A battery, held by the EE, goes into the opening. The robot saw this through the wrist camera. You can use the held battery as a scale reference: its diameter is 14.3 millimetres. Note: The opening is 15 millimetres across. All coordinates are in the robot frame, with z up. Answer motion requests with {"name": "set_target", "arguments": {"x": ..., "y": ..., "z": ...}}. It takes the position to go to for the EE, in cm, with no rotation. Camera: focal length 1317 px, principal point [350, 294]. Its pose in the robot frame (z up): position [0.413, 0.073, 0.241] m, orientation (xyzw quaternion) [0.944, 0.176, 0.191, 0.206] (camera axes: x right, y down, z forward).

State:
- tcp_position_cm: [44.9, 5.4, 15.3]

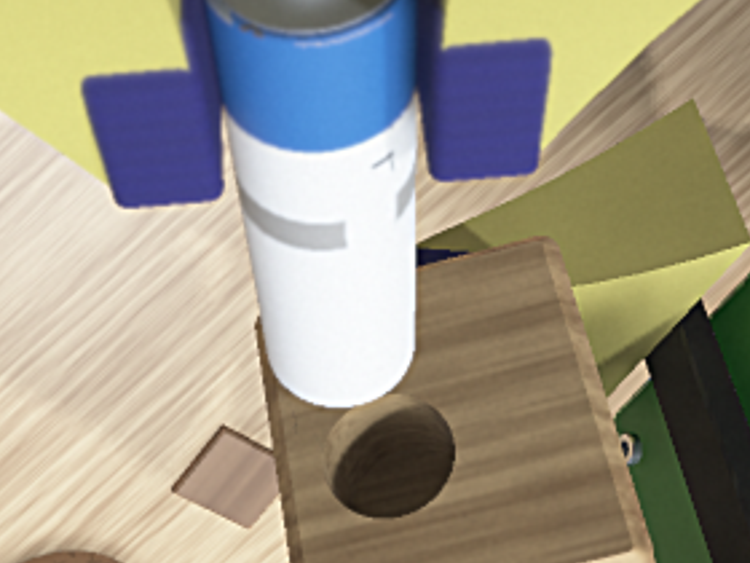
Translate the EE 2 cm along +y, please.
{"name": "set_target", "arguments": {"x": 44.9, "y": 7.4, "z": 15.3}}

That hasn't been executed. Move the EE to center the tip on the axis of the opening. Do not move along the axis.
{"name": "set_target", "arguments": {"x": 44.9, "y": 5.3, "z": 15.4}}
